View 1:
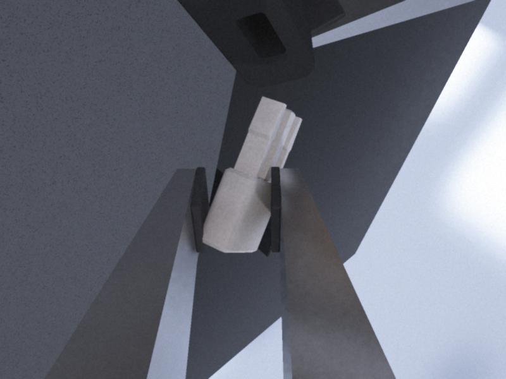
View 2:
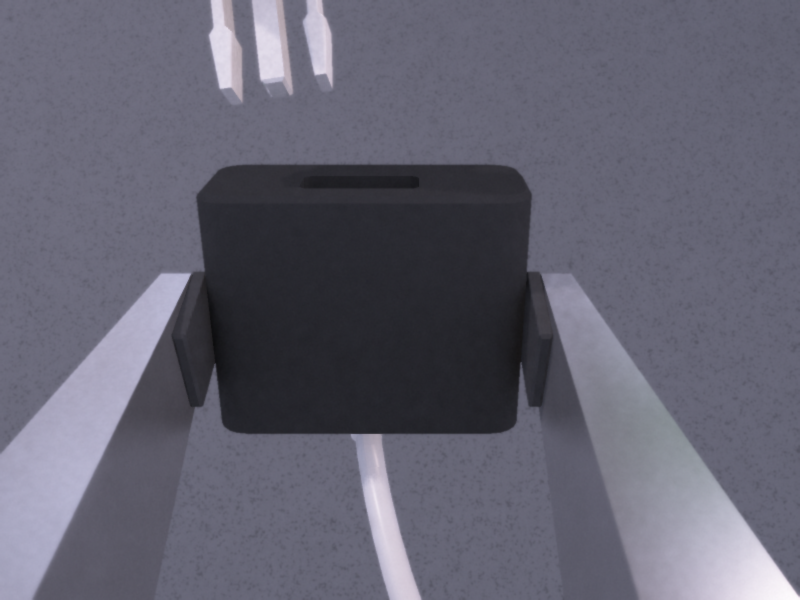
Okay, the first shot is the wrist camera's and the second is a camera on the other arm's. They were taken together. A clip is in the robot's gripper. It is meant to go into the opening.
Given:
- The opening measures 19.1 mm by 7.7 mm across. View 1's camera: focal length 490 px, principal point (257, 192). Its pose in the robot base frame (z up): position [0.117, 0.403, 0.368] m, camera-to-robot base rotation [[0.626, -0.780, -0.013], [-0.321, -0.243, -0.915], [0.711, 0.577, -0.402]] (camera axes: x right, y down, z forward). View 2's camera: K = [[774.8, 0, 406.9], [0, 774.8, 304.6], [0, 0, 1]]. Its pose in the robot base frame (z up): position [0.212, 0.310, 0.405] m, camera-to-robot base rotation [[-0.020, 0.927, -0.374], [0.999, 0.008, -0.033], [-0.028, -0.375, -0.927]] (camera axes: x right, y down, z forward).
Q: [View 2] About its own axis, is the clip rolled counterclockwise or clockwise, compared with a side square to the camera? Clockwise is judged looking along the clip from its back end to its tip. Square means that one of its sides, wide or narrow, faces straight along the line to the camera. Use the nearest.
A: Clockwise
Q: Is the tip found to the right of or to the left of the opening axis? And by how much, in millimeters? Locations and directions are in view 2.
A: 12 mm left
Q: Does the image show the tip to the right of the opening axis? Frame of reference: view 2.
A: No
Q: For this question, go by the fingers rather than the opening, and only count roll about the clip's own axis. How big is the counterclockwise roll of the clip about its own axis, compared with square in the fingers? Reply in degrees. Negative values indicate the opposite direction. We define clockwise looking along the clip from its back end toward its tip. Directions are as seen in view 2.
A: 21.8
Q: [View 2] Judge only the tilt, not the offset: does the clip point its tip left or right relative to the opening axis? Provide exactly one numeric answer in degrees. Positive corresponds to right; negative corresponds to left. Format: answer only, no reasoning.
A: 3.9
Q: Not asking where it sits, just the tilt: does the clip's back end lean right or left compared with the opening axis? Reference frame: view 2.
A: Left
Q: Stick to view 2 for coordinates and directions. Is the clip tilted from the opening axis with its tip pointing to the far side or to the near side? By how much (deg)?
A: 31.8 degrees to the near side
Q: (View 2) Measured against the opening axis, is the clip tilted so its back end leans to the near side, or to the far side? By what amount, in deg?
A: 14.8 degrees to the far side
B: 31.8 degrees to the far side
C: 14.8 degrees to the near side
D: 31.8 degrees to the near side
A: B
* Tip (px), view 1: (283, 108)
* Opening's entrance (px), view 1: (262, 37)
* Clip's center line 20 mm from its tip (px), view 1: (255, 177)
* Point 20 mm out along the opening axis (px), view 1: (268, 108)
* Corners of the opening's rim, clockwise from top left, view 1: (233, 20), (263, 11), (287, 52), (261, 59)
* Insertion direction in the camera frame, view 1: [-0.08, -0.95, 0.29]
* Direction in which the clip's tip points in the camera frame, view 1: [0.37, -0.93, -0.04]
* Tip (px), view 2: (277, 89)
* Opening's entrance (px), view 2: (360, 182)
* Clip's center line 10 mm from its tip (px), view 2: (270, 29)
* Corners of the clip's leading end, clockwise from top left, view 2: (219, 88), (326, 73), (333, 90), (231, 105)
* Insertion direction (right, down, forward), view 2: [0.00, 0.91, 0.41]
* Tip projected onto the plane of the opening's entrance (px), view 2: (283, 182)
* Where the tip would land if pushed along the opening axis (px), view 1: (278, 60)
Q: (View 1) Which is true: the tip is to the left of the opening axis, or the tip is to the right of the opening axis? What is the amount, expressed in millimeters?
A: 4 mm right
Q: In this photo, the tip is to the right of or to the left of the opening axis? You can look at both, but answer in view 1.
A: Right
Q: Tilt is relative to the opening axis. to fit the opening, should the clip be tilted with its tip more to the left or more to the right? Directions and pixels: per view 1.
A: left
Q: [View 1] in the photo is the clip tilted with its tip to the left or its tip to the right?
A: right
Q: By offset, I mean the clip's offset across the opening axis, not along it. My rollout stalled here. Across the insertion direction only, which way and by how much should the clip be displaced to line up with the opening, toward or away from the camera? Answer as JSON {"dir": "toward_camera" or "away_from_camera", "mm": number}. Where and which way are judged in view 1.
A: {"dir": "toward_camera", "mm": 12}
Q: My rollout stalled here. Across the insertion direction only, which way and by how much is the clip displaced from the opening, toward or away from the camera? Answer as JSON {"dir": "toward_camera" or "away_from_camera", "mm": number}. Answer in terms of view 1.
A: {"dir": "away_from_camera", "mm": 12}
